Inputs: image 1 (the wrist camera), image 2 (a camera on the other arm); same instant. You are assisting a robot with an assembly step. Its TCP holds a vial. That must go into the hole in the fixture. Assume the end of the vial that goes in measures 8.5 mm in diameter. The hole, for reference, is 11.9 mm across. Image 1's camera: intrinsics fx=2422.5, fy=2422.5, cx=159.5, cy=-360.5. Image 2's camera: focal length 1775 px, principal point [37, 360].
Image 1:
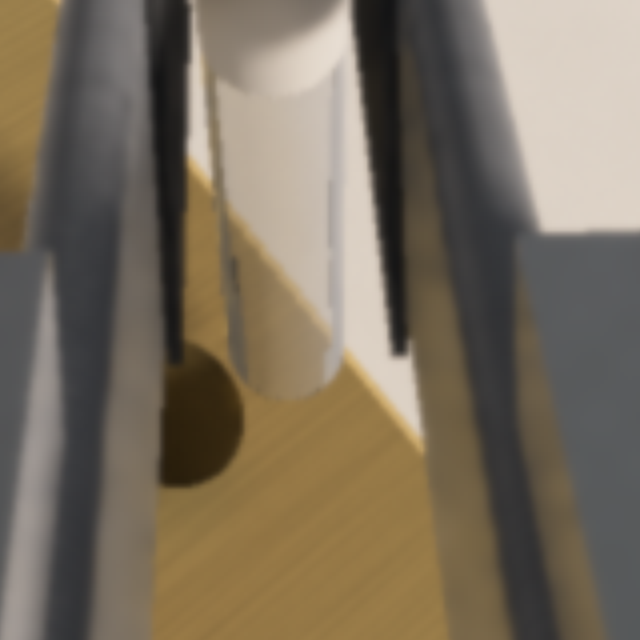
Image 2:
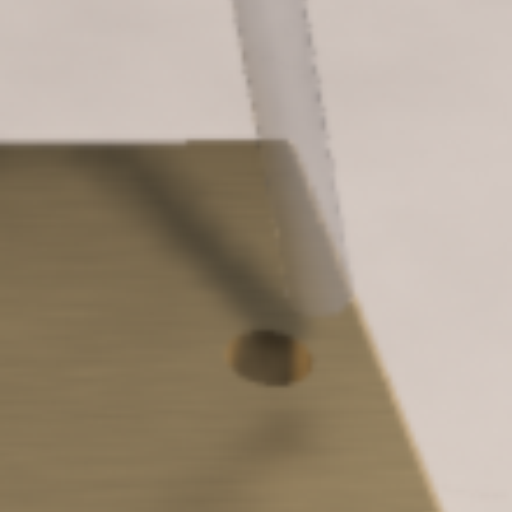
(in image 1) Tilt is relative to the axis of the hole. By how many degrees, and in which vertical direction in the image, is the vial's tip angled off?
2.0° up

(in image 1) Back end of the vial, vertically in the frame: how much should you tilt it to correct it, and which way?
2.0°, up

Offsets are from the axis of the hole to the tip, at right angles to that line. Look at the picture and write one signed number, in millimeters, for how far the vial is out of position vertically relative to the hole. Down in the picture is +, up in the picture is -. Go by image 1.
-0.7 mm

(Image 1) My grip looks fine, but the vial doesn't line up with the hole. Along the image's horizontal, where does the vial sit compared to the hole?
To the right of it.

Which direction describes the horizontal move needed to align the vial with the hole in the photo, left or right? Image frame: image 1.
Left

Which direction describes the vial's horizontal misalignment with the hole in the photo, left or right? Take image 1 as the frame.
Right

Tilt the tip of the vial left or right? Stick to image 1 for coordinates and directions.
Left
